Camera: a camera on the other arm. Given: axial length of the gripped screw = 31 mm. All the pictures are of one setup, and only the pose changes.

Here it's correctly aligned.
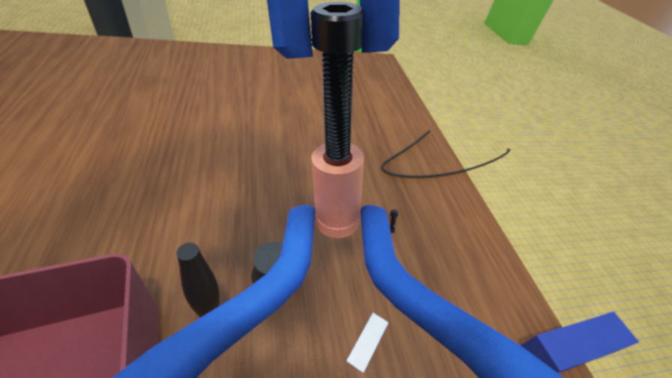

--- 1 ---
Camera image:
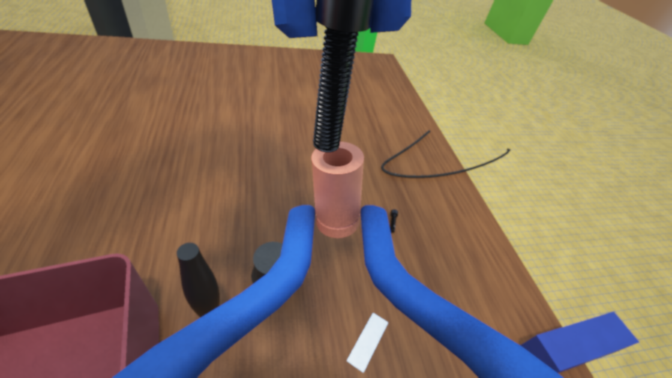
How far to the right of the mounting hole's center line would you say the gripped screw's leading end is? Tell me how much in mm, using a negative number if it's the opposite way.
-2.6
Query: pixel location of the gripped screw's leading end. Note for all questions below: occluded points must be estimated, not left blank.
(326, 145)
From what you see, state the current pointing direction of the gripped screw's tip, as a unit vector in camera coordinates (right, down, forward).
[-0.14, 0.73, 0.68]

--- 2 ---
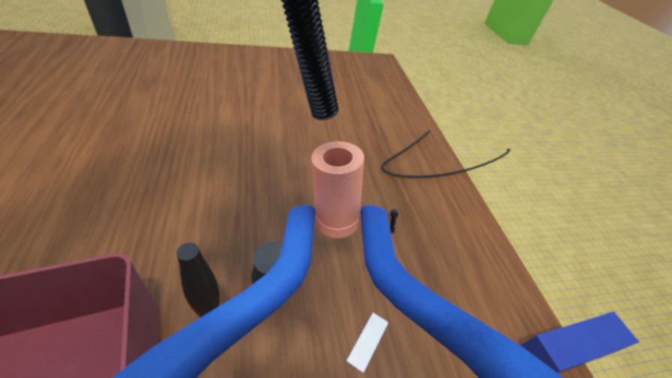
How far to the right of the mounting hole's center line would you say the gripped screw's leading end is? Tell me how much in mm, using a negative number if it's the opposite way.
-2.6
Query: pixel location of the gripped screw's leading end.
(325, 112)
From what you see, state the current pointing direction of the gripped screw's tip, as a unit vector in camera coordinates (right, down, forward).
[0.16, 0.65, 0.74]

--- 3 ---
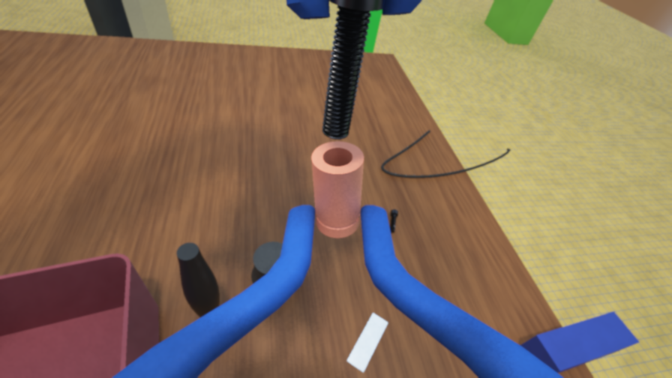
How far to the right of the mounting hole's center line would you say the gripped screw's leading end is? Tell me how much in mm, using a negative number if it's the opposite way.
-0.5
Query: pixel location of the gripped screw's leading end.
(335, 132)
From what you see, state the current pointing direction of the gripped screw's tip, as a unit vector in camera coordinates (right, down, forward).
[-0.14, 0.74, 0.66]

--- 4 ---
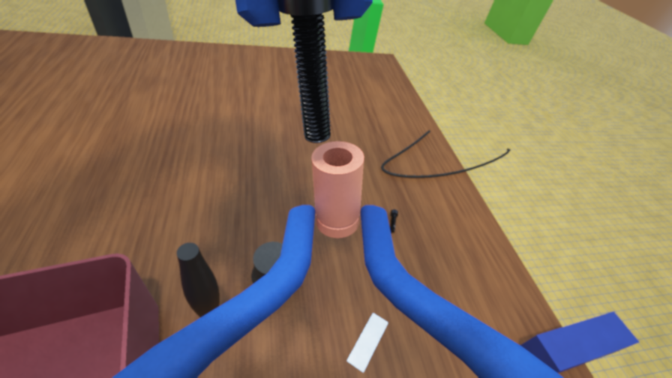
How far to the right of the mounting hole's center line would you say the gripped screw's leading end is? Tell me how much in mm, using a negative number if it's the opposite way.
-4.5
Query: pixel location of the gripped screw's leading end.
(317, 136)
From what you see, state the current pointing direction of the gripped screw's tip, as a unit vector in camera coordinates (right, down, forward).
[0.03, 0.76, 0.65]

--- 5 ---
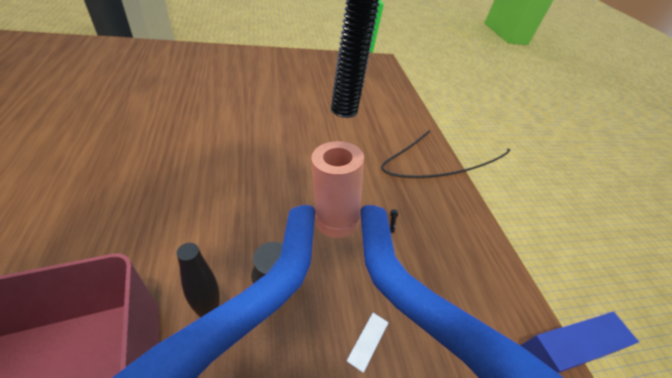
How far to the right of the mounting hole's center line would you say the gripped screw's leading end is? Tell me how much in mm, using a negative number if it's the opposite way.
1.3
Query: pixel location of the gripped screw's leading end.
(344, 111)
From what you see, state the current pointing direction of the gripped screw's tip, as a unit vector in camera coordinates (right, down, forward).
[-0.14, 0.73, 0.67]

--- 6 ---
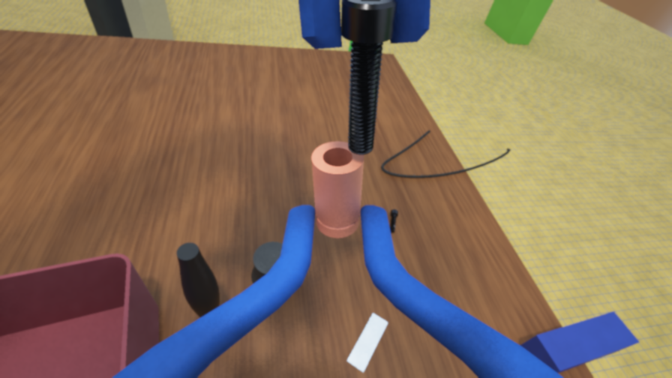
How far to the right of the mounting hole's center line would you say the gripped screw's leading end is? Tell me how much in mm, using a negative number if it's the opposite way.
5.2
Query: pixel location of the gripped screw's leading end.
(360, 147)
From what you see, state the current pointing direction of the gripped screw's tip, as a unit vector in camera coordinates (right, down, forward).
[0.00, 0.72, 0.70]

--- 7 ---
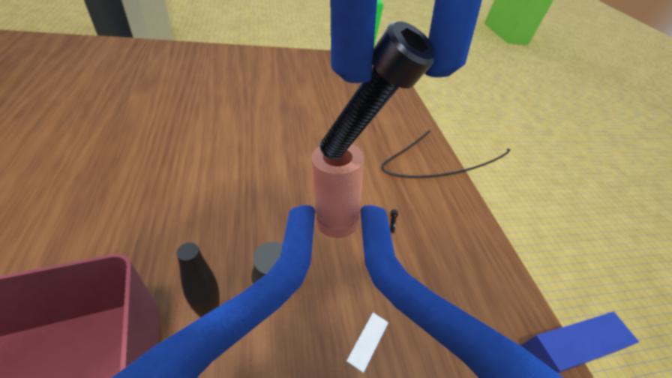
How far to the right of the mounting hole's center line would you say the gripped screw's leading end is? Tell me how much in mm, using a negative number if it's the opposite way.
-1.6
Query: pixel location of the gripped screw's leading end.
(330, 149)
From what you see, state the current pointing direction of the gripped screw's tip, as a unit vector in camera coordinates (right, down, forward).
[-0.44, 0.47, 0.76]
